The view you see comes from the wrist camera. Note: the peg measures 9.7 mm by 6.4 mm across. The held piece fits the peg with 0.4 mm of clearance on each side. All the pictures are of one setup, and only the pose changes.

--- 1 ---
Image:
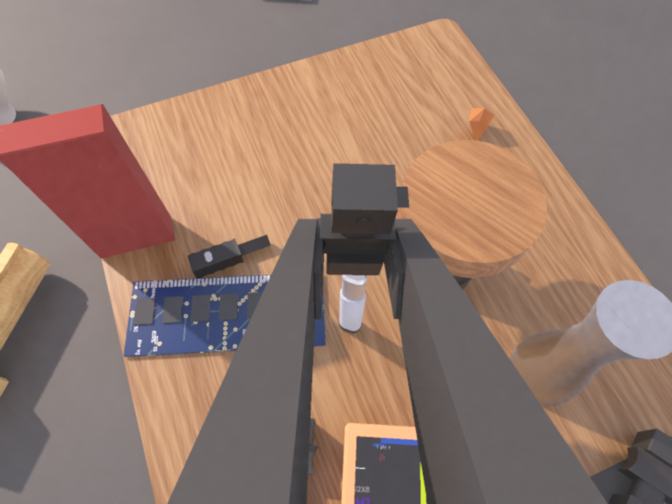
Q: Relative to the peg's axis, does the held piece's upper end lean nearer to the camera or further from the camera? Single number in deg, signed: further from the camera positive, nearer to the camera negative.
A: -0.5

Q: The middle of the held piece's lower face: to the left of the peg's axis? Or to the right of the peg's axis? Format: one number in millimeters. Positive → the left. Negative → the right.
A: 1.4

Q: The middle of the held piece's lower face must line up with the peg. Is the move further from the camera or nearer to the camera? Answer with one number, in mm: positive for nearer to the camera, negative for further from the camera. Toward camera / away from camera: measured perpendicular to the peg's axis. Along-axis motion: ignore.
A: 0.2

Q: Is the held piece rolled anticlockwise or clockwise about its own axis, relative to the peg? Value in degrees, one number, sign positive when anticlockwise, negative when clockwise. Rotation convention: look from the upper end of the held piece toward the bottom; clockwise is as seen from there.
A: 19.6

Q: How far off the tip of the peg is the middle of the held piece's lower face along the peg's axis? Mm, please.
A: 16.5 mm

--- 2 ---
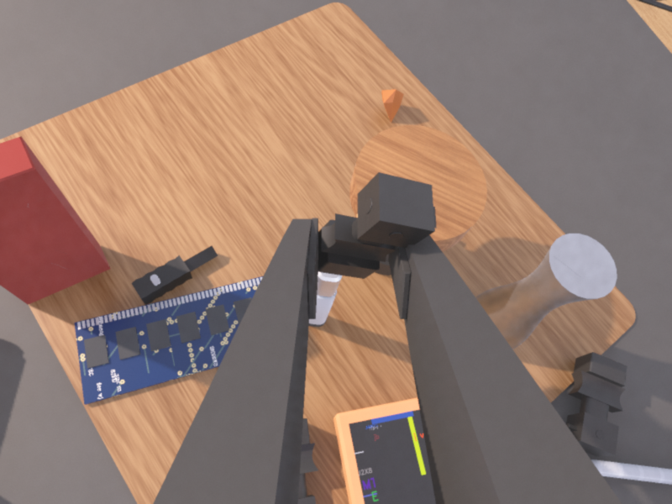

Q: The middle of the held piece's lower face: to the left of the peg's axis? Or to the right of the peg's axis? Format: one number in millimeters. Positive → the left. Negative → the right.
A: -1.9

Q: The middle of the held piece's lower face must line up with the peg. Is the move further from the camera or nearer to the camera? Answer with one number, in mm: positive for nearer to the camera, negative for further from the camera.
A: -0.5

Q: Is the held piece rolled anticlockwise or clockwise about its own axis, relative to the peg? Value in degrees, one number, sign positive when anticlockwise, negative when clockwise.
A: 4.9

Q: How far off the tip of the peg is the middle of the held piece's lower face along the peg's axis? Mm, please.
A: 19.7 mm

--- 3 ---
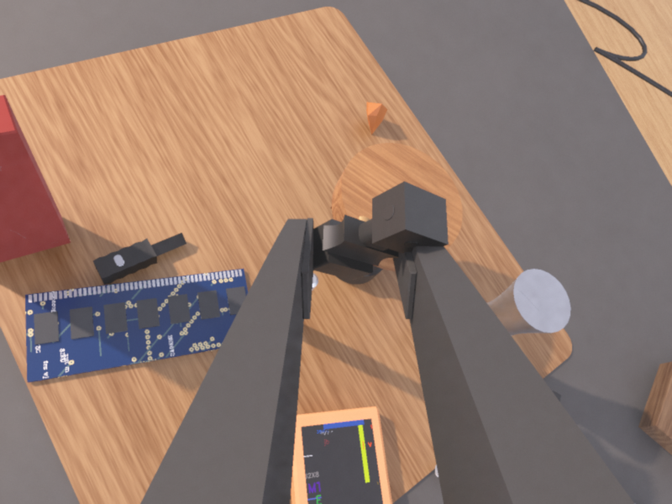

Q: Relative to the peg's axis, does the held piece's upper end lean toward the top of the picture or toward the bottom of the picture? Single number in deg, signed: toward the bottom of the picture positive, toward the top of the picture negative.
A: 3.0

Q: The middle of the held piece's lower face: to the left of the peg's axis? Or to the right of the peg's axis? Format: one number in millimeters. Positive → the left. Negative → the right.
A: -3.4

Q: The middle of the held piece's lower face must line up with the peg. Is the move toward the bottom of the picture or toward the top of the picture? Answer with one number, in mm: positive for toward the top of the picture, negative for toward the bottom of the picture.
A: -0.5

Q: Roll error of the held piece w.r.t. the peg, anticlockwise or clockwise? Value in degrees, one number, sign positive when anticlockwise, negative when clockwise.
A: 8.8

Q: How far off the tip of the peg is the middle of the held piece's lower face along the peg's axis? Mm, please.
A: 24.3 mm

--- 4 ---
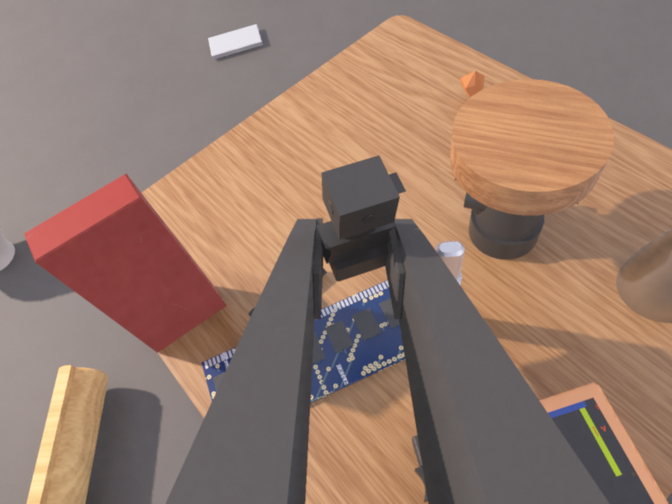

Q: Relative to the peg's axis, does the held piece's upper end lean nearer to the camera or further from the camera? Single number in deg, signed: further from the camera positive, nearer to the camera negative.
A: -5.1

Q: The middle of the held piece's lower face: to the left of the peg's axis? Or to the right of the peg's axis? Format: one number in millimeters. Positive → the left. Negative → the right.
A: 33.7

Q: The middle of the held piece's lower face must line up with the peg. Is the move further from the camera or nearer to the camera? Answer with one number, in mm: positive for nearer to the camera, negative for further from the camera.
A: -2.6

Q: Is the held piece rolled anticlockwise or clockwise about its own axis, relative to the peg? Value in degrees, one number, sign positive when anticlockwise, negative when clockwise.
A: 19.9

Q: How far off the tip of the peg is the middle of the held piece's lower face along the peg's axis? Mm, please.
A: 2.0 mm

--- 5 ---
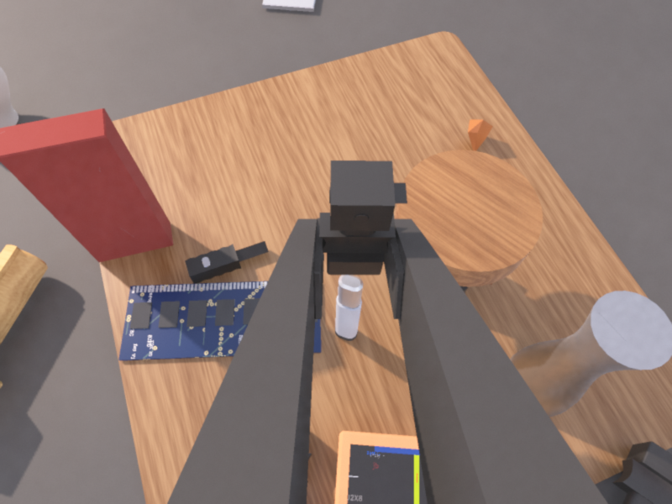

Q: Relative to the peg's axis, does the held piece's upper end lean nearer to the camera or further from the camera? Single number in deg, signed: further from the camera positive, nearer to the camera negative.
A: -0.3

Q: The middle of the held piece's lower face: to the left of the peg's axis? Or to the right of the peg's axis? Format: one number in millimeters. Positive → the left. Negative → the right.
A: 0.0

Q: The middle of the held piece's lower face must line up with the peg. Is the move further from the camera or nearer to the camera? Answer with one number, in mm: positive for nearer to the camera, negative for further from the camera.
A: 2.0

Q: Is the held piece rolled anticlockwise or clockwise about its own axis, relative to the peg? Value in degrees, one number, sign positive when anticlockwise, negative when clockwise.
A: 20.5

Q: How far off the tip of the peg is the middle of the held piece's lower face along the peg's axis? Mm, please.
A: 18.4 mm

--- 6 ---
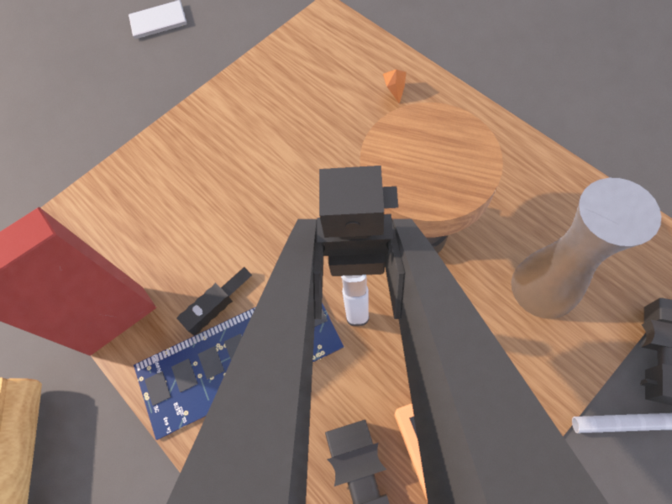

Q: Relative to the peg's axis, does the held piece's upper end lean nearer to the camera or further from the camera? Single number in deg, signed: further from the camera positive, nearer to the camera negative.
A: 0.2

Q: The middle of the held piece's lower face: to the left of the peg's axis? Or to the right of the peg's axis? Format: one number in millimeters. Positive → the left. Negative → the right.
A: -1.7

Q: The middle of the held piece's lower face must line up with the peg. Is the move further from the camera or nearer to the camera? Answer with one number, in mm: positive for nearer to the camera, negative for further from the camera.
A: 0.1

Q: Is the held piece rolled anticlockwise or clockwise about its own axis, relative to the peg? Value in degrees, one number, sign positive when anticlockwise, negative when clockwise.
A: -1.9

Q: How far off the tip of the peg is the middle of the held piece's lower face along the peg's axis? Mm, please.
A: 16.8 mm
